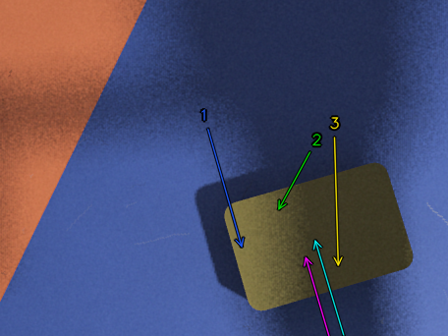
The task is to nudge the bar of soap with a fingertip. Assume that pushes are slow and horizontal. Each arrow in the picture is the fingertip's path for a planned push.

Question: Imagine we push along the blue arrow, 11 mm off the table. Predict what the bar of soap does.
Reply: It slides, and turns counterclockwise by about 30° (seen from above).
